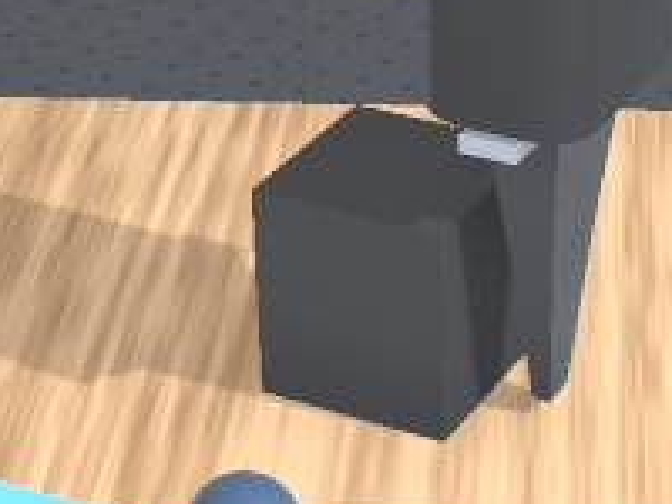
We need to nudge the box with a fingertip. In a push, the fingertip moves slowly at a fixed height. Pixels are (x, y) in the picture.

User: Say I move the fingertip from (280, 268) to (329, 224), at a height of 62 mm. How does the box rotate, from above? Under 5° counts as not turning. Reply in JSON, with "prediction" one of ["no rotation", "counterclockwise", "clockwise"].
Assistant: {"prediction": "clockwise"}
